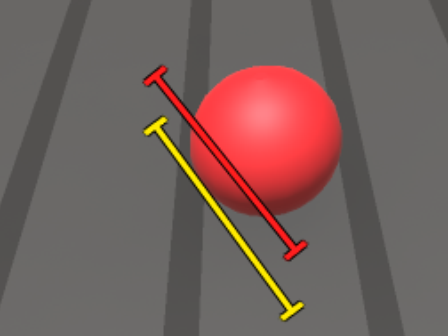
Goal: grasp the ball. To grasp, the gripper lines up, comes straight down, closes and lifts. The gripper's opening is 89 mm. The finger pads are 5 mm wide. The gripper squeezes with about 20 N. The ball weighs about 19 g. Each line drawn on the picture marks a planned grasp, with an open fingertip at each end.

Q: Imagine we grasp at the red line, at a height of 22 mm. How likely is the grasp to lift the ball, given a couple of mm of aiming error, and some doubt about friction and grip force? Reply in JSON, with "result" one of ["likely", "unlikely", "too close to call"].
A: {"result": "unlikely"}
